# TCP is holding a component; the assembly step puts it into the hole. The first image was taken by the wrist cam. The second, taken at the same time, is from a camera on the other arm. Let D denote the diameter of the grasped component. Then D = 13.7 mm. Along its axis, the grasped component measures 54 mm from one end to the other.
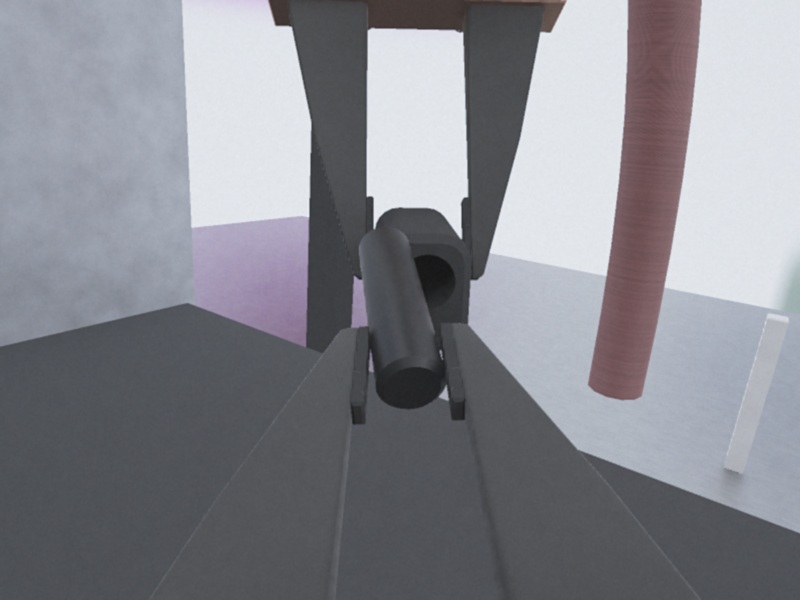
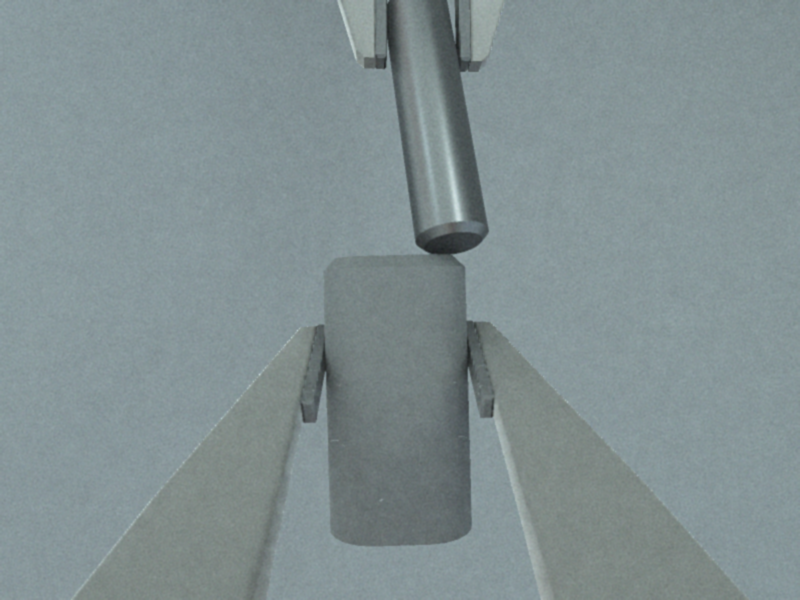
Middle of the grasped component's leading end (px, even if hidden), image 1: (383,247)
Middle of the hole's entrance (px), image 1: (427,282)
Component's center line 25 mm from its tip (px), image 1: (394,299)
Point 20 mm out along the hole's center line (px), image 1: (434,305)
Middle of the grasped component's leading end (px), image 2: (453,244)
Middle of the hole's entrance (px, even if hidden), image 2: (387,259)
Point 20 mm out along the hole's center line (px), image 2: (385,160)
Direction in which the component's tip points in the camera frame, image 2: [0.12, 0.95, -0.28]
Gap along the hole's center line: 1.8 mm
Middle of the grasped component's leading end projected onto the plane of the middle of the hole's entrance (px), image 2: (453,253)
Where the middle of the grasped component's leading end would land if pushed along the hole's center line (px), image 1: (383,245)
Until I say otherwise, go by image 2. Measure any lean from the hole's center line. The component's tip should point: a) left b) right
a
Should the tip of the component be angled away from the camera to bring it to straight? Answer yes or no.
yes
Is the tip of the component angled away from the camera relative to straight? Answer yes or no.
no
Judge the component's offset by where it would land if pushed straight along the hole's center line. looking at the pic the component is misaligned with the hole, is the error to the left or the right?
to the right
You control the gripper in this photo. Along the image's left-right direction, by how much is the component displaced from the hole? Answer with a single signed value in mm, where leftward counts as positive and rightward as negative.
-12.6 mm
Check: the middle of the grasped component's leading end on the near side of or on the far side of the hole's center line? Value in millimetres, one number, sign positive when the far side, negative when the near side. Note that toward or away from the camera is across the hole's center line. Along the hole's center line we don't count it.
-9.7
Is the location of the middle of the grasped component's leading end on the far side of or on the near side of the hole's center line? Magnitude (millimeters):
9.7 mm to the near side
